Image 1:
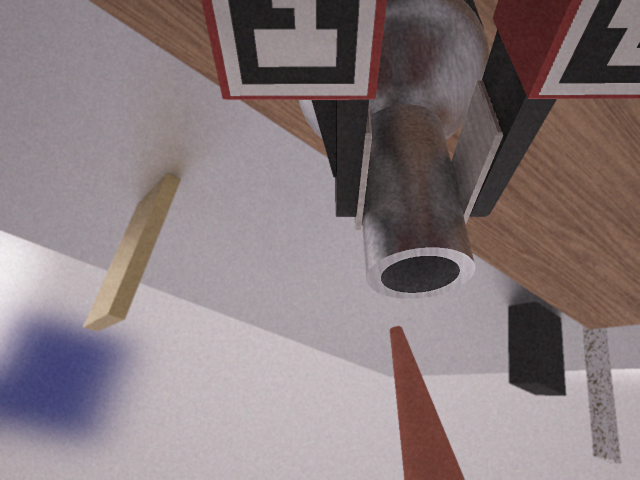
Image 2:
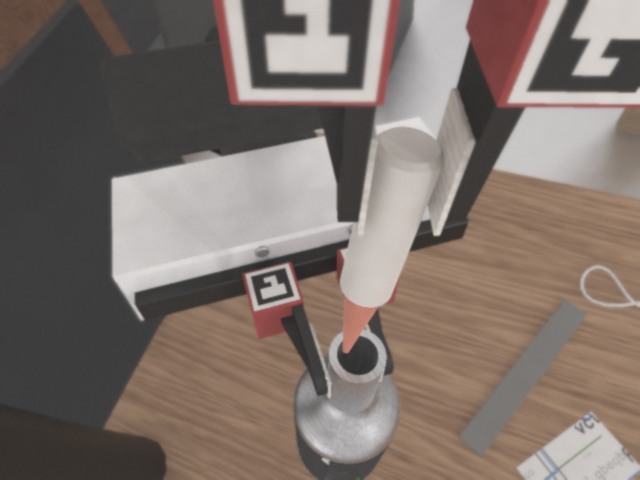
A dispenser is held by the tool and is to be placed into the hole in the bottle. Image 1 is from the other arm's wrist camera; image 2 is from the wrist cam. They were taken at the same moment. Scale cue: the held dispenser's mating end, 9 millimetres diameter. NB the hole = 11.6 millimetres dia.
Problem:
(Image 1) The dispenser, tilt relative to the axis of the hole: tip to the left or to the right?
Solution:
left
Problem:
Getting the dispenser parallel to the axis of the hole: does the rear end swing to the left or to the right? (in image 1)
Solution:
left
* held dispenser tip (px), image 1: [395, 329]
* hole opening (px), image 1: [419, 275]
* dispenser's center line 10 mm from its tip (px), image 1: [413, 400]
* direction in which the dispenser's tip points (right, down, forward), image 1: [-0.13, -0.80, 0.59]
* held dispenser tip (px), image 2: [345, 350]
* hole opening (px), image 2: [357, 354]
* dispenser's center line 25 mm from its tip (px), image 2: [363, 294]
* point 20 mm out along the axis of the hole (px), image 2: [364, 322]
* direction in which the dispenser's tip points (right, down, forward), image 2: [-0.11, 0.67, 0.74]
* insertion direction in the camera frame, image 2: [-0.02, 0.60, 0.80]
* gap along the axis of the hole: 8 mm
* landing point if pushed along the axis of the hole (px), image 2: [343, 361]
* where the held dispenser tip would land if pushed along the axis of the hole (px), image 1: [390, 278]
